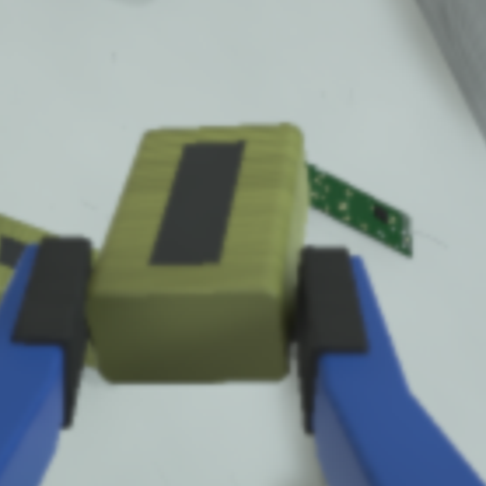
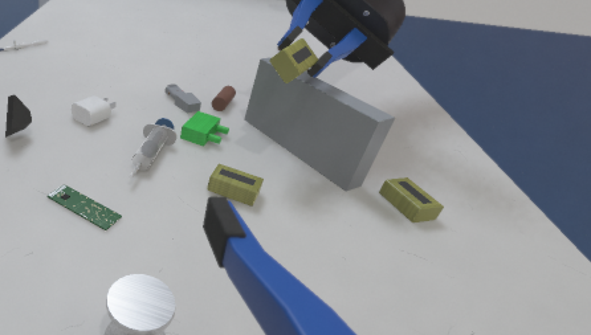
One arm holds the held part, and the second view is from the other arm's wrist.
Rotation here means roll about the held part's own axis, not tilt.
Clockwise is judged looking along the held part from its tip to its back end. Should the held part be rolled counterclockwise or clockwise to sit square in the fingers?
Counterclockwise
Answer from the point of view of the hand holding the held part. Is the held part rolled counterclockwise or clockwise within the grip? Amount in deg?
Counterclockwise, 10 deg
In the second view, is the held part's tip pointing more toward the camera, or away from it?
Toward
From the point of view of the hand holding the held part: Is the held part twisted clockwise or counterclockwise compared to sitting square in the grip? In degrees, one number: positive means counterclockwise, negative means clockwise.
10
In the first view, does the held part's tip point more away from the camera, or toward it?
Away
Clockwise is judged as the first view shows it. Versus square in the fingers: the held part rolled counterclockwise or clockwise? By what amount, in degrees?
Counterclockwise, 10 deg
